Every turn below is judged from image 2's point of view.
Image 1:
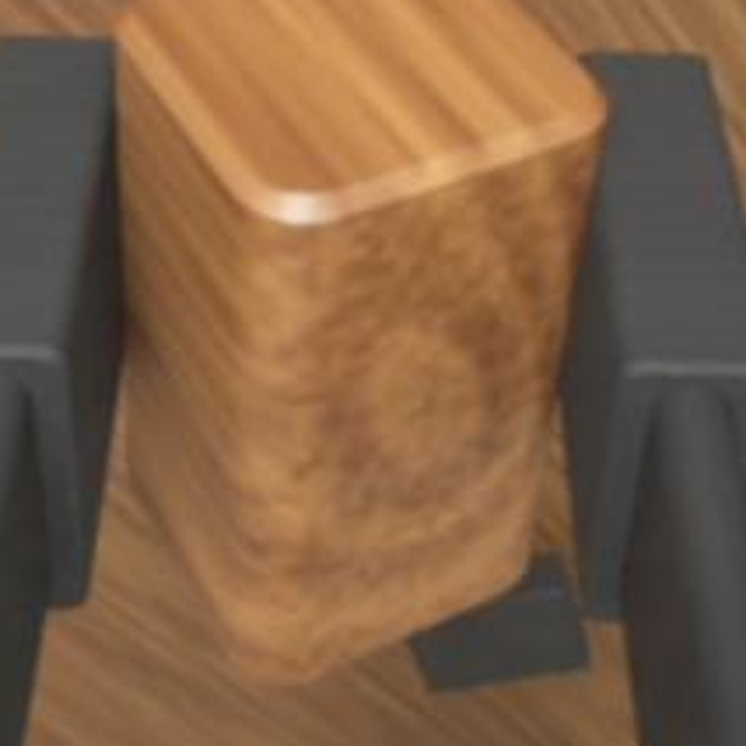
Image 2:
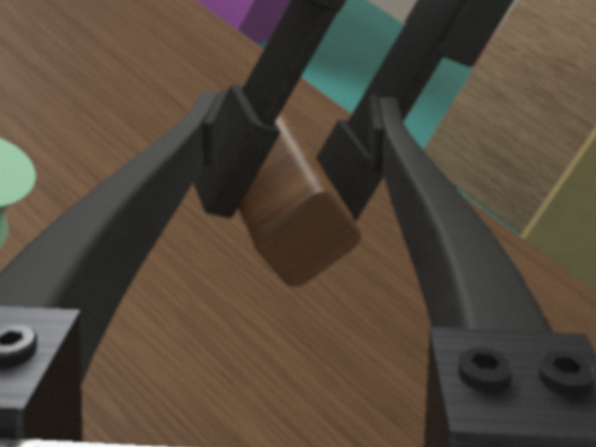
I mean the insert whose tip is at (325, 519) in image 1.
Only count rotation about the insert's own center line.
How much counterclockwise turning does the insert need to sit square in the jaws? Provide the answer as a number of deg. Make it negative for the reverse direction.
30

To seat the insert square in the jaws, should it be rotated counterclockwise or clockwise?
counterclockwise

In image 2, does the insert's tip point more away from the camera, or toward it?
toward
